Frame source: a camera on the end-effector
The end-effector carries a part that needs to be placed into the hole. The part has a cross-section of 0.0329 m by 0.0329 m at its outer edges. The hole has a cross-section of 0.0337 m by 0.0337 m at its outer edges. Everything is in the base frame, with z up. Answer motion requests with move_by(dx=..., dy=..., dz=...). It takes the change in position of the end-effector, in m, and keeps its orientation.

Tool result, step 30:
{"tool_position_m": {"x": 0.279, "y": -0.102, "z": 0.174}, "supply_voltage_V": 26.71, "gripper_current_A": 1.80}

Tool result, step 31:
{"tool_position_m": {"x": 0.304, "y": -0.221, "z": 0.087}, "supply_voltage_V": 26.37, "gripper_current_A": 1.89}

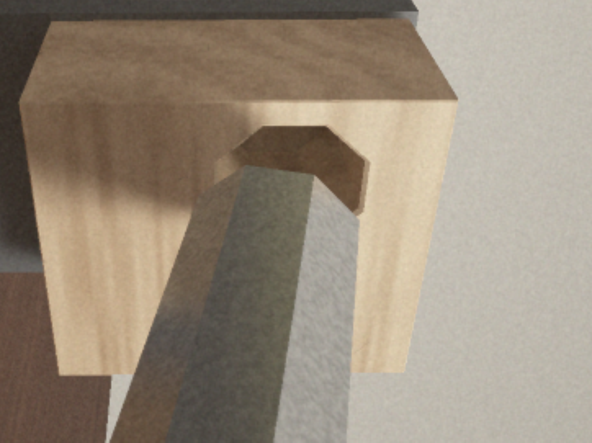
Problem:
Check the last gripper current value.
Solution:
1.89 A
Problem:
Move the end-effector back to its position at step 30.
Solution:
move_by(dx=-0.025, dy=0.119, dz=0.087)
